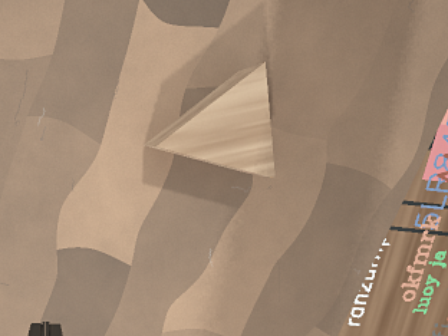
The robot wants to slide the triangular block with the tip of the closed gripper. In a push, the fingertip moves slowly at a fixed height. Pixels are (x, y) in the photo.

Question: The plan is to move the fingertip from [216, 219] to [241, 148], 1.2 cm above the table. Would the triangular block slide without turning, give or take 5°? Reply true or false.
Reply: false
